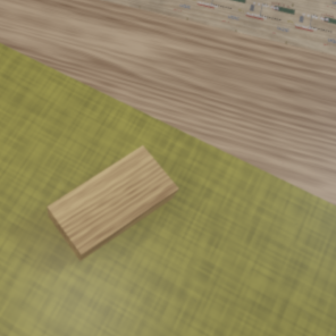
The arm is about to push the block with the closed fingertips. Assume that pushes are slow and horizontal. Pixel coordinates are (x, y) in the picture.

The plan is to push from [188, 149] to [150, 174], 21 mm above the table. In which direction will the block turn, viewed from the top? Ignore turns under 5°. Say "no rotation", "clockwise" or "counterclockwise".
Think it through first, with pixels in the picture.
In the picture, it goes mostly left.
The center of mass is at [112, 202].
The push's line passes through the center of mass.
Pushing left, through the center of mass, slides it with almost no turn.
Answer: no rotation
